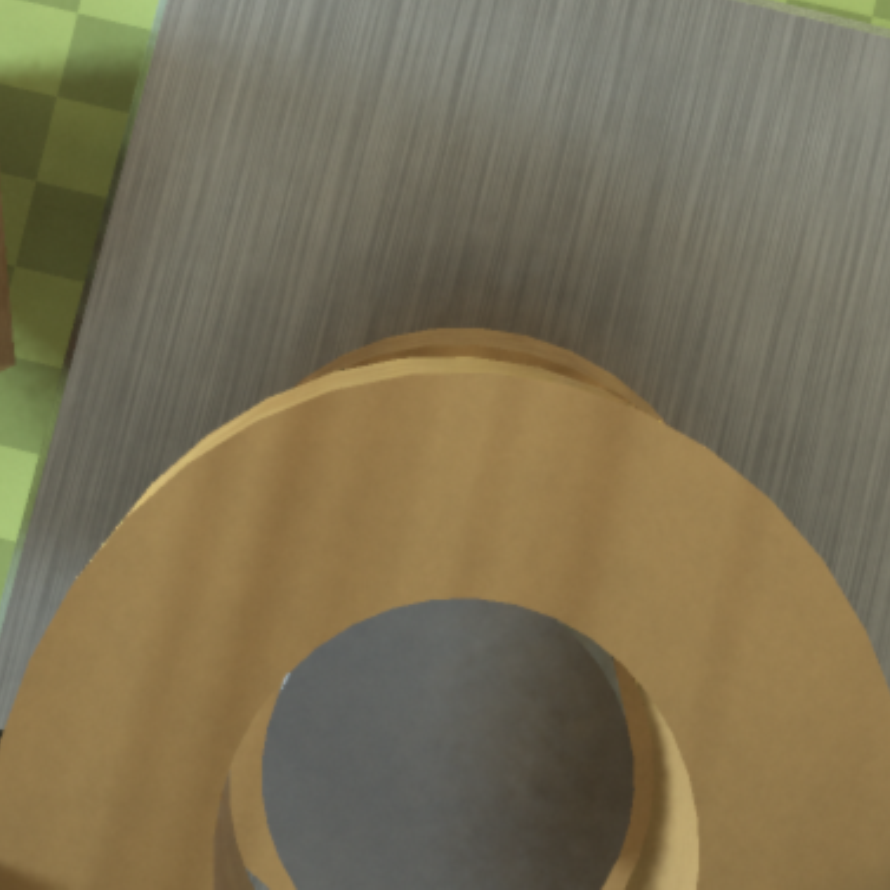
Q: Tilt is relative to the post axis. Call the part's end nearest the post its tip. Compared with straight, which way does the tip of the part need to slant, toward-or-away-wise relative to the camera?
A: Toward the camera
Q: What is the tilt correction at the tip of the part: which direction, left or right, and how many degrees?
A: Right, 5°
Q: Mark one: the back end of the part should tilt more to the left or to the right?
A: left
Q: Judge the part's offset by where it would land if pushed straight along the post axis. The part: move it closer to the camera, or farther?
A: Farther
